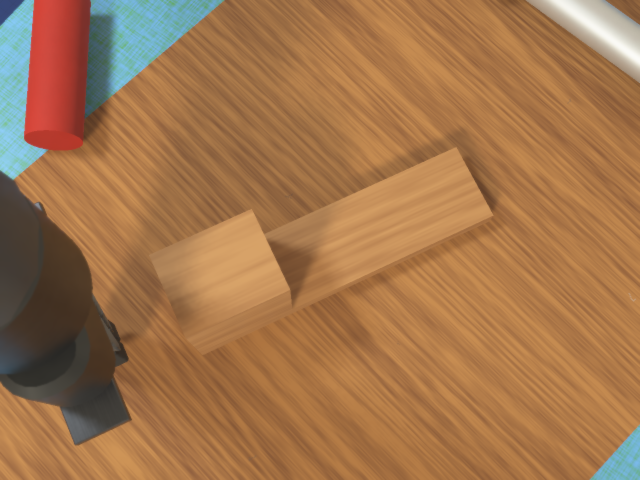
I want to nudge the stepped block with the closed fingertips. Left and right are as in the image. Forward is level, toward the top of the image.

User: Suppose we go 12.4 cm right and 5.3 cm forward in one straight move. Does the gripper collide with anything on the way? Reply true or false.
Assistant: true
